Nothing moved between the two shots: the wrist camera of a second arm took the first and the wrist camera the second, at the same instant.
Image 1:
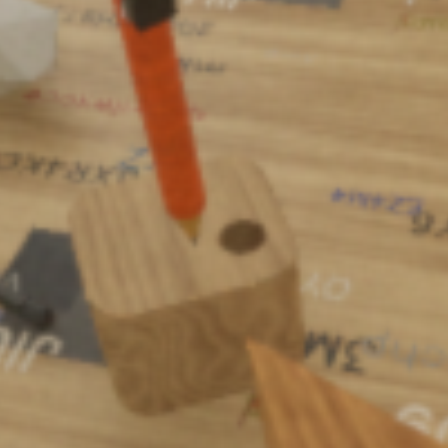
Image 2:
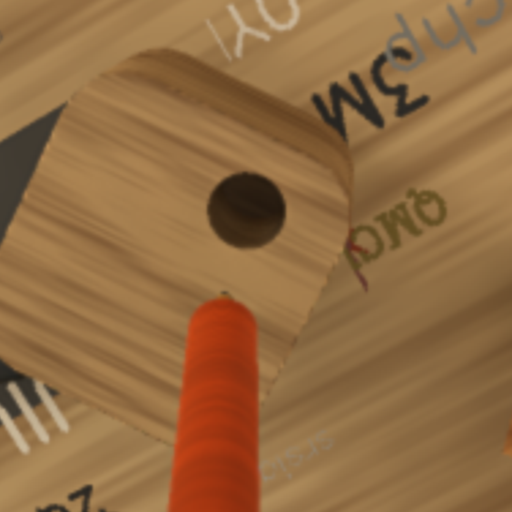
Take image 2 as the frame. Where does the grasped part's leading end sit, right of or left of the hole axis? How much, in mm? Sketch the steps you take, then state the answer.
Leading end at [224, 294], hole at [246, 211]
Gap along the axis ≈ 4.5 mm
Pushed straight in, it lands at [227, 286]
Its miss has a component of 19.2 px left
Scale that way ≈ 6.01 px/mm
Offset = 19.2 / 6.01 = 3.2 mm
Answer: 3.2 mm left
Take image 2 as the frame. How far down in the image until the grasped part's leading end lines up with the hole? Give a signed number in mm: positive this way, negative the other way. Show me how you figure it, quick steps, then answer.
Leading end at [224, 294], hole at [246, 211]
Gap along the axis ≈ 4.5 mm
Pushed straight in, it lands at [227, 286]
Its miss has a component of 76.1 px down in the image
Scale that way ≈ 5.87 px/mm
Offset = 76.1 / 5.87 = 13.0 mm
Answer: -13.0
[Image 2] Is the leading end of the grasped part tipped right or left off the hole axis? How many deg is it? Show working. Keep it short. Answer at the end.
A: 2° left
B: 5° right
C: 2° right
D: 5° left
Leading end at [224, 294]
50 mm back along its center line: [217, 431]
If it were straight, that would be at [184, 398]
The difference has a component of 32.9 px right
At about 7.73 px/mm, that's 32.9 / 7.73 = 4.3 mm
Its rear end leans asin(4.3 / 50) = 5° that way, so its leading end points left
Answer: D
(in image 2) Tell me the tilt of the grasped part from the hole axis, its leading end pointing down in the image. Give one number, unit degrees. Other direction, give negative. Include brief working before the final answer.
Leading end at [224, 294]
50 mm back along its center line: [217, 431]
If it were straight, that would be at [184, 398]
The difference has a component of 33.3 px down in the image
At about 7.4 px/mm, that's 33.3 / 7.4 = 4.5 mm
Its rear end leans asin(4.5 / 50) = 5° that way, so its leading end points up in the image
Answer: -5
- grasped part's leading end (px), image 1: [194, 244]
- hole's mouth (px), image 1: [242, 236]
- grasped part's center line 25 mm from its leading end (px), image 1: [179, 178]
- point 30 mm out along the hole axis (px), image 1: [230, 148]
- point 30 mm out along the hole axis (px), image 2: [228, 254]
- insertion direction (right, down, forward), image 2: [0.09, -0.19, 0.98]
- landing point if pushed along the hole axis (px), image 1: [196, 256]
